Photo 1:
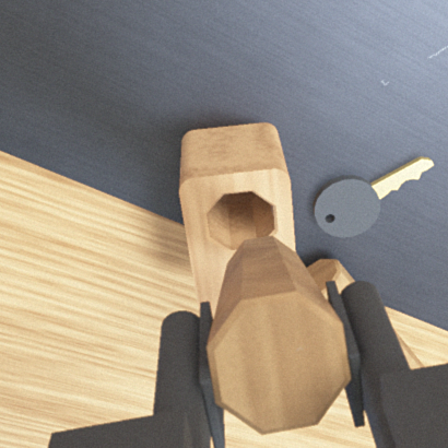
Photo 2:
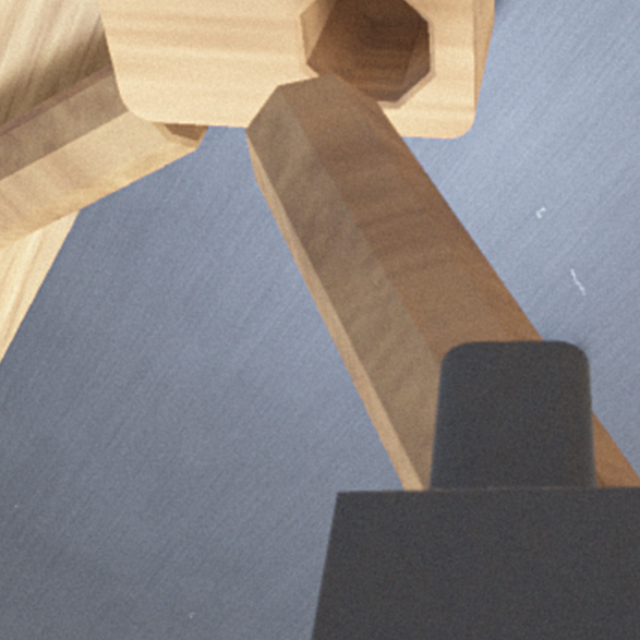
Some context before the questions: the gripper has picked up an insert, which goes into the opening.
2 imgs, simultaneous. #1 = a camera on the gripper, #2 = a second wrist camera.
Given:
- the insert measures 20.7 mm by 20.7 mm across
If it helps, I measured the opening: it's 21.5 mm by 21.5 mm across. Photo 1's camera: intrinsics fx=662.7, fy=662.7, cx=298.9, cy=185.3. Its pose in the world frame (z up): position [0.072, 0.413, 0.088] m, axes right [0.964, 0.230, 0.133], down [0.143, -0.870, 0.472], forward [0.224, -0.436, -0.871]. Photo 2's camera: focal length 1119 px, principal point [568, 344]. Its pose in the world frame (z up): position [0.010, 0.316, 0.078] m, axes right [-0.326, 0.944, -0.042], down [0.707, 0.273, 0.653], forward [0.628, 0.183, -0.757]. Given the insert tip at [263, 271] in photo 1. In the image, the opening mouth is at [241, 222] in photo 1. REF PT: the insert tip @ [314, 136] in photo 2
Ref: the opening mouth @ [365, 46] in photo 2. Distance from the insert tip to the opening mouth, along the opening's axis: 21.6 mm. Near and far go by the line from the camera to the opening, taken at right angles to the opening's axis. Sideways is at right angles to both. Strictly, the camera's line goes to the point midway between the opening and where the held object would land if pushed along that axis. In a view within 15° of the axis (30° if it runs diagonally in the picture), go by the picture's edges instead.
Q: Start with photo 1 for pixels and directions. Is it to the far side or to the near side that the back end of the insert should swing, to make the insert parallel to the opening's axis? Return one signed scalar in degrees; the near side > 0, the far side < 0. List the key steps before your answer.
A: Tip at [263, 271]
50 mm back along its center line: [268, 302]
If it were straight, that would be at [281, 396]
The difference has a component of 77.0 px to the near side
At about 3.3 px/mm, that's 77.0 / 3.3 = 23.3 mm
Its back end leans asin(23.3 / 50) = 28° that way, so its tip points to the far side
=> -28
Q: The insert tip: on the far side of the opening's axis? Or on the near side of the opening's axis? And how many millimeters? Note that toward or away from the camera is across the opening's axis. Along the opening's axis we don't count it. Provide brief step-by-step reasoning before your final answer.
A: Photo 1: tip at [263, 271], opening at [241, 222]
Photo 2: tip at [314, 136], opening at [365, 46]
Let g be the gap along the axis, d the offset away from photo 1's camera, and s the offset to the right in photo 1
s ≈ 4.9 mm
In photo 1 it looks 15.2 mm out along the axis: 0.52 g + 0.85 d - 0.02 s = 15.2
In photo 2 it looks -2.2 mm across the axis (right is positive): -0.91 d + 0.42 s = -2.2
Solving: g = 21.8 mm, d = 4.7 mm
=> Far side, 4.7 mm
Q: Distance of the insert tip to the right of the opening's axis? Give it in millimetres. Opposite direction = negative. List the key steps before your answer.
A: Tip at [263, 271], opening at [241, 222]
Gap along the axis ≈ 21.6 mm
Pushed straight in, it lands at [257, 232]
Its miss has a component of 15.1 px right
Scale that way ≈ 3.07 px/mm
Offset = 15.1 / 3.07 = 4.9 mm
=> +4.9
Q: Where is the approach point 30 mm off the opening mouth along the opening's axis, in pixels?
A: [247, 277]
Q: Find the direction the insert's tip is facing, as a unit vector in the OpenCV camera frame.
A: [-0.08, -0.01, 1.00]
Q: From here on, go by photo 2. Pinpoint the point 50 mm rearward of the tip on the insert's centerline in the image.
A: [422, 321]
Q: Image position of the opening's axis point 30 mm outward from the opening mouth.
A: [328, 137]
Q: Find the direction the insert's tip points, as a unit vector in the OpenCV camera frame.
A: [-0.43, -0.59, 0.68]
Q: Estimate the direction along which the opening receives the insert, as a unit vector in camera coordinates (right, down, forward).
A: [0.04, -0.65, 0.76]
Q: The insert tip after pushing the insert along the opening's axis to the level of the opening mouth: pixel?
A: [341, 71]
